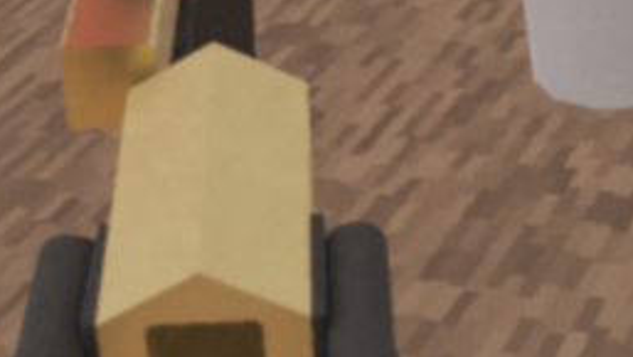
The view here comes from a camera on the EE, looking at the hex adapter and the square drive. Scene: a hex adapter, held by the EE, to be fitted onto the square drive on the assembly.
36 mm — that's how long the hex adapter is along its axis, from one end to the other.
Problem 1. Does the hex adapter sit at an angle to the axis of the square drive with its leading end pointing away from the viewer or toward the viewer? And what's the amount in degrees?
Toward, 4°
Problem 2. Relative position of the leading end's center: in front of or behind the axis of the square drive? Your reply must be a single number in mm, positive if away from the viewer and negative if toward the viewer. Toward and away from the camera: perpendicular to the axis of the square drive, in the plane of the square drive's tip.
2.2
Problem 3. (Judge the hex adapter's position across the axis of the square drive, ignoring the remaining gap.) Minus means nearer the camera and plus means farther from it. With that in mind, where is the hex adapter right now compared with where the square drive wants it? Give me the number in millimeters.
+2.2 mm
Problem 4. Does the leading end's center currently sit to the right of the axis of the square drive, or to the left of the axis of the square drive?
Right
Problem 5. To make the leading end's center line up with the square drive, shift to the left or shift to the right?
Left
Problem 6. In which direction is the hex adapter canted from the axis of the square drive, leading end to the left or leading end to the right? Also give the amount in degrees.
Left, 1°
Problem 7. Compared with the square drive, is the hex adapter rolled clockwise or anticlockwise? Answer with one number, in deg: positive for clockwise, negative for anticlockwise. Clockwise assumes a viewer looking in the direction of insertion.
0
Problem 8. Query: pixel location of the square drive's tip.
[111, 87]
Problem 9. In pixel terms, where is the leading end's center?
[221, 127]
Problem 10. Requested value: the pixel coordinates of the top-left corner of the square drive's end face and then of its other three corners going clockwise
[58, 47], [154, 43], [162, 126], [69, 130]
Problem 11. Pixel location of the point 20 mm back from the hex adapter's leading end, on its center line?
[214, 249]
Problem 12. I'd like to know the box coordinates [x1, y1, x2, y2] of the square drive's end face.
[58, 43, 162, 130]
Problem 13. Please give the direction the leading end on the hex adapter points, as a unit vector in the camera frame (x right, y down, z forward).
[-0.02, -0.57, 0.82]
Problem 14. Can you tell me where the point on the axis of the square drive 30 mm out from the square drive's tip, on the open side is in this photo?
[79, 255]
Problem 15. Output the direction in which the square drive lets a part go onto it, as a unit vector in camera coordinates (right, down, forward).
[-0.02, -0.51, 0.86]
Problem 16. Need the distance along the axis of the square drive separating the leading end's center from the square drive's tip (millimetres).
1.2 mm
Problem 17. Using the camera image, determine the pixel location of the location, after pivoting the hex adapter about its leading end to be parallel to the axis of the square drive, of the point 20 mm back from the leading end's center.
[213, 237]
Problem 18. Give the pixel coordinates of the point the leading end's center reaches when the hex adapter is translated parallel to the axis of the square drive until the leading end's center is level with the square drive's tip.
[222, 121]
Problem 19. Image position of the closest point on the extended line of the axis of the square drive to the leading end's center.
[110, 93]
